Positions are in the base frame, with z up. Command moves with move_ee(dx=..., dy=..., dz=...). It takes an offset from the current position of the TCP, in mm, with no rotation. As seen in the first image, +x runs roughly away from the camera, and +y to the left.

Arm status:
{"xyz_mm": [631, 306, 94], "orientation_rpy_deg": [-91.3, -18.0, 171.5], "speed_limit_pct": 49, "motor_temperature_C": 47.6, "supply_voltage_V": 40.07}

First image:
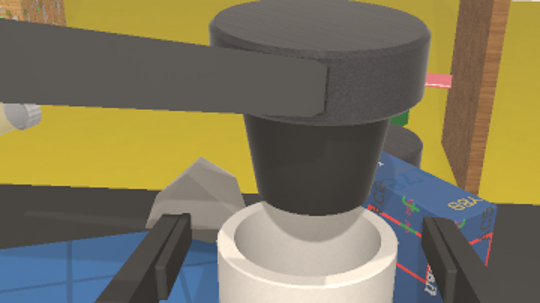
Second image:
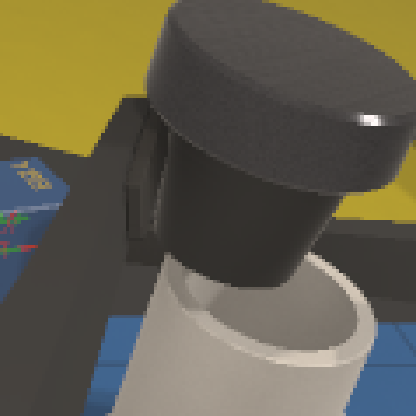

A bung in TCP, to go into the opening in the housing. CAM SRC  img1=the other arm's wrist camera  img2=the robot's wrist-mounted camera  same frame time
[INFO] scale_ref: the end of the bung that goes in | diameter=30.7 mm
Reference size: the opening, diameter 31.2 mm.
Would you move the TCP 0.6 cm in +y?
move_ee(dx=0, dy=6, dz=0)

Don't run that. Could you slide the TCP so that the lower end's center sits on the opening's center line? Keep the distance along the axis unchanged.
move_ee(dx=-10, dy=1, dz=0)

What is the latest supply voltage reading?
40.07 V
